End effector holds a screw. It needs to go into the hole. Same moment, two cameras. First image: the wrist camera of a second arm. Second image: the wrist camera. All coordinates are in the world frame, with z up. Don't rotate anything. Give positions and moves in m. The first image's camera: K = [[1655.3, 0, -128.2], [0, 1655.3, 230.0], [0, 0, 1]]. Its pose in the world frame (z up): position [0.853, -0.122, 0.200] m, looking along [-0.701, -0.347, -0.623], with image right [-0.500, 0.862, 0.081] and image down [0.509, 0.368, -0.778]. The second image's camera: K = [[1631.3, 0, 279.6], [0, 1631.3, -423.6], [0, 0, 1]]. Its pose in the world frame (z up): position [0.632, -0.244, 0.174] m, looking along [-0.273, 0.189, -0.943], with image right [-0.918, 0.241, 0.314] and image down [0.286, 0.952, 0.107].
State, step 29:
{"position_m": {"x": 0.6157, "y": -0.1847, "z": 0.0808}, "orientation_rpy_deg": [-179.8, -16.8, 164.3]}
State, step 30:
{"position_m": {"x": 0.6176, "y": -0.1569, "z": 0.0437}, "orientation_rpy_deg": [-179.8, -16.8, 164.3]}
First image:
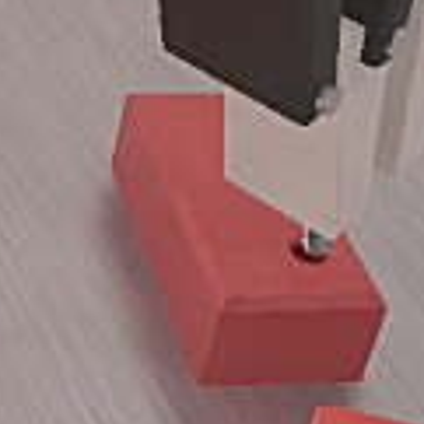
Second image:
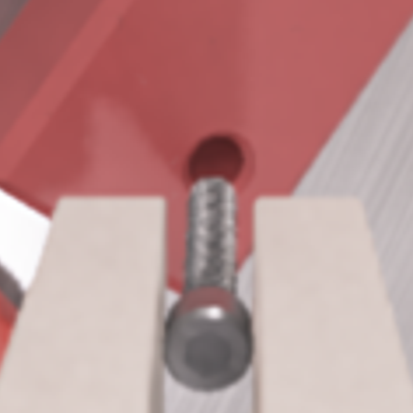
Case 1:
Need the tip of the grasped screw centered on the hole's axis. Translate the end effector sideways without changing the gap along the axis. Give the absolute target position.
{"x": 0.6156, "y": -0.1581, "z": 0.0437}

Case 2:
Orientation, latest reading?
[-179.8, -16.8, 164.3]
